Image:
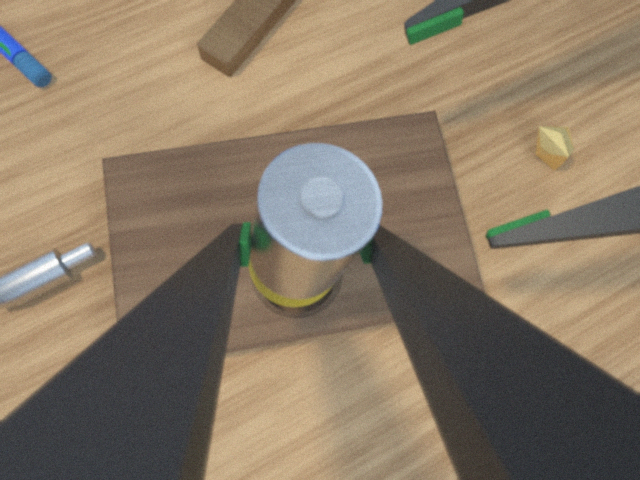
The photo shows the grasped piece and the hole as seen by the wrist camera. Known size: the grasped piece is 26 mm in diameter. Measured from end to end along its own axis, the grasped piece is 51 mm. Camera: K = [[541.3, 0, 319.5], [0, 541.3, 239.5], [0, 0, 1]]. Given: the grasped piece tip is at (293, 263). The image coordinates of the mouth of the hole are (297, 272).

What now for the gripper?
Tilt the grasped piece's tail end 6.0 degrees left, pivoting on its leading end. Shift the grasped piece 1 mm right and 2 mm up in the image. Then slide it straight in.
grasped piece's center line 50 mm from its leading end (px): (321, 198)
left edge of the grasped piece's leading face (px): (248, 261)
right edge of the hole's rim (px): (337, 272)
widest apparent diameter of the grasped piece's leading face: 89 px
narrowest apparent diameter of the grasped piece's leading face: 85 px
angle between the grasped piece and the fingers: 36.9 degrees
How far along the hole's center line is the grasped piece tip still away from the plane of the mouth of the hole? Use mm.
Can't tell exactly from nearly end-on: about 18 to 37 mm. A look from the side would help.
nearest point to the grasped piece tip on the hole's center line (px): (298, 256)
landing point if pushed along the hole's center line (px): (292, 278)
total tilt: 6.3 degrees
